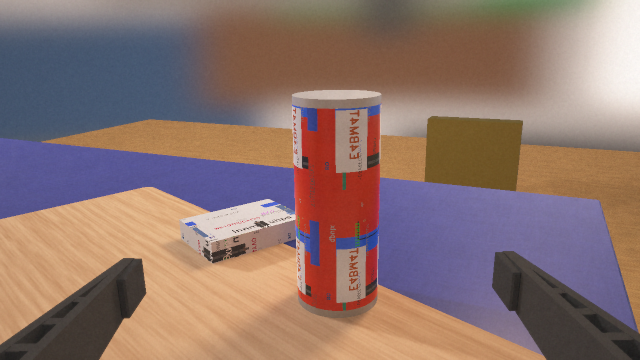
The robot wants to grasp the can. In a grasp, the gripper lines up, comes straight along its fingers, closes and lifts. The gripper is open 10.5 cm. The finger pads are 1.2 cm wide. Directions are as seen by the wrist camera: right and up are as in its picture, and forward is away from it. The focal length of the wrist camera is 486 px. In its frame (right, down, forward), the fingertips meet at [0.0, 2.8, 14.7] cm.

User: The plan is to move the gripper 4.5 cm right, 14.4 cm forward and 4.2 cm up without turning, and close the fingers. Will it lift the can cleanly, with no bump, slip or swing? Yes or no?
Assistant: No

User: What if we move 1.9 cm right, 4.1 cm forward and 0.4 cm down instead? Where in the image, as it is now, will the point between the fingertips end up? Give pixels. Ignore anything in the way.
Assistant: [367, 263]

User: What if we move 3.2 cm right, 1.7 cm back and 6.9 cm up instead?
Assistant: [439, 25]

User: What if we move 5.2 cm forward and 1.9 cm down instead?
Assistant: [319, 293]

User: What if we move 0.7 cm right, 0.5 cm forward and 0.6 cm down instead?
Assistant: [342, 288]

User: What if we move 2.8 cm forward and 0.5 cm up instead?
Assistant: [319, 242]

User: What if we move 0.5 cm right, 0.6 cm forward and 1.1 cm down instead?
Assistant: [335, 303]

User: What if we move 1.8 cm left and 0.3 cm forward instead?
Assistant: [259, 270]
